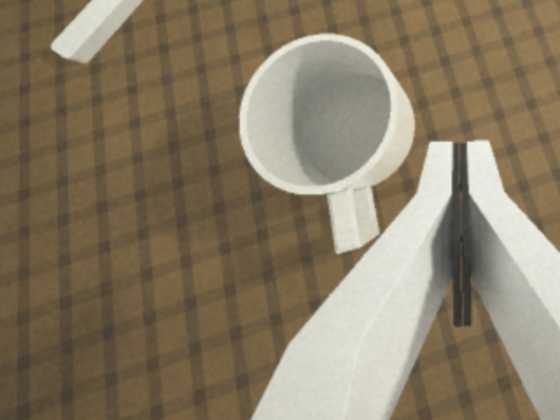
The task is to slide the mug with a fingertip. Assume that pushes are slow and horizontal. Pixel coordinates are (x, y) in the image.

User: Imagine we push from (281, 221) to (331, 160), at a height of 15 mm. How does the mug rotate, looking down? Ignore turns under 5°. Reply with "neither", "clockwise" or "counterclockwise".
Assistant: neither
